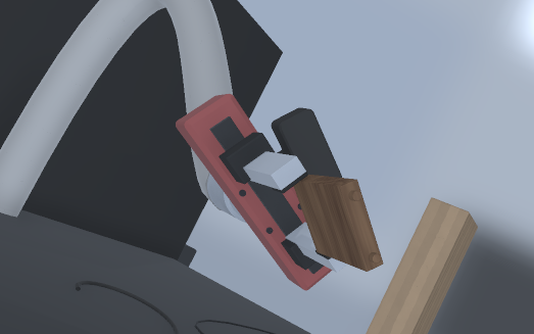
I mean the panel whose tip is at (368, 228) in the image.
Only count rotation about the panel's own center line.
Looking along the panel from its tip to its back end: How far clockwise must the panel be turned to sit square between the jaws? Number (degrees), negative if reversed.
-15.1

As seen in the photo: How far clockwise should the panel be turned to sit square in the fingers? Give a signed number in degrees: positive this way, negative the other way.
-15.1

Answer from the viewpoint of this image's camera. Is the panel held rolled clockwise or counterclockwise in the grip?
Clockwise
